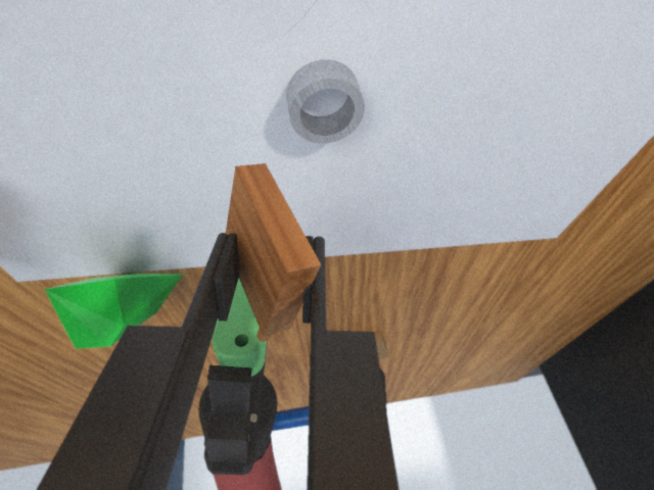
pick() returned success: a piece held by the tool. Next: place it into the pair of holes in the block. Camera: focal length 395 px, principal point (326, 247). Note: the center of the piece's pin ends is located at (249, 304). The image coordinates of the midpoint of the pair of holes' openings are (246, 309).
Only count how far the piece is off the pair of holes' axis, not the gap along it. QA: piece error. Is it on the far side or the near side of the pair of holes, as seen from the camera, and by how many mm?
Near side, 6.5 mm
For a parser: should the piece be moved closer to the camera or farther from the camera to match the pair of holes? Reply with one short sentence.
It should be moved farther from the camera.
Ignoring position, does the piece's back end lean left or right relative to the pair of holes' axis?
right
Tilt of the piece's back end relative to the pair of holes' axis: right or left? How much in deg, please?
right, 13°
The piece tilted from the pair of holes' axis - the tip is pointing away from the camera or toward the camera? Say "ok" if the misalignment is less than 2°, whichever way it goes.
away
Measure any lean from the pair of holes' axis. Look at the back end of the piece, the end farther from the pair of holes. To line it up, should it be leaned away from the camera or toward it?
Away
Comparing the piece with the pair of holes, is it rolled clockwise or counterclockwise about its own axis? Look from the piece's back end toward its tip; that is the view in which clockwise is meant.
counterclockwise
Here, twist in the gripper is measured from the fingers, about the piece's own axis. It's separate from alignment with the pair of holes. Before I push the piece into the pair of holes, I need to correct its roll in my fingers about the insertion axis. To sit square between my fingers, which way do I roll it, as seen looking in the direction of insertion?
Clockwise
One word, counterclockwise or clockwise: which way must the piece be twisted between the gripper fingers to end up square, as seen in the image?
clockwise
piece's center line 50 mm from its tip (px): (275, 212)
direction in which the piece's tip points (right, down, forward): [-0.28, 0.61, 0.74]
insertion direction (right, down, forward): [-0.05, 0.65, 0.76]
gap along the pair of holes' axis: 13.6 mm
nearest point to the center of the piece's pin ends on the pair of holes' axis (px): (242, 290)
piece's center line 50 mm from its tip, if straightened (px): (231, 206)
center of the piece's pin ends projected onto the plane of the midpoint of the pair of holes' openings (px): (253, 322)
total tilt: 14°
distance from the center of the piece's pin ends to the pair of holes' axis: 6.8 mm
